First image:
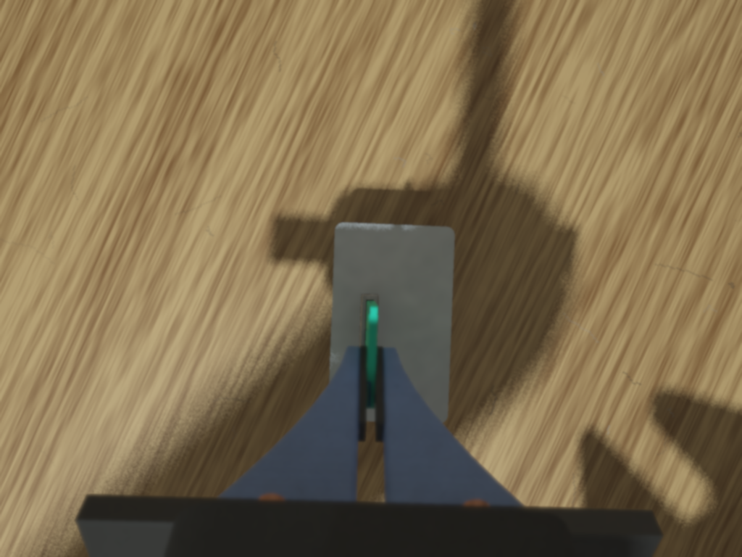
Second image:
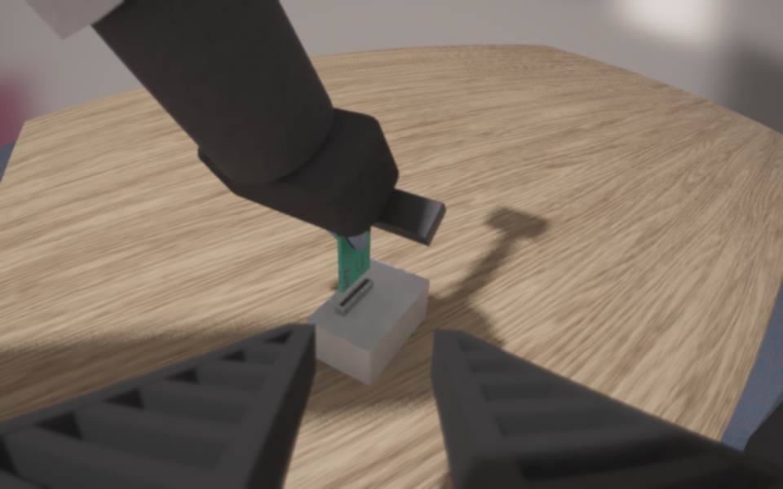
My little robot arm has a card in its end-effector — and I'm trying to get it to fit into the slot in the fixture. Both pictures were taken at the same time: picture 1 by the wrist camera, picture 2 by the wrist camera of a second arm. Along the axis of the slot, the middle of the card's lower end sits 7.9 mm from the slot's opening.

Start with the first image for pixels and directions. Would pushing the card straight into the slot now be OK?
Yes. It's lined up and straight, so slide it straight in.
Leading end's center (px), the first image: (369, 342)
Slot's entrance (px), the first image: (368, 339)
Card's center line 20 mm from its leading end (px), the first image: (370, 351)
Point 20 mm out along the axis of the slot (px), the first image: (370, 347)
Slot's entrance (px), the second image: (355, 292)
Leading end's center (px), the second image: (355, 279)
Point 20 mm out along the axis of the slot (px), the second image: (354, 260)
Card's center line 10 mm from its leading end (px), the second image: (354, 263)
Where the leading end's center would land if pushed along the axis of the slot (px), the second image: (355, 292)
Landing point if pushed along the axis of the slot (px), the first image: (368, 339)
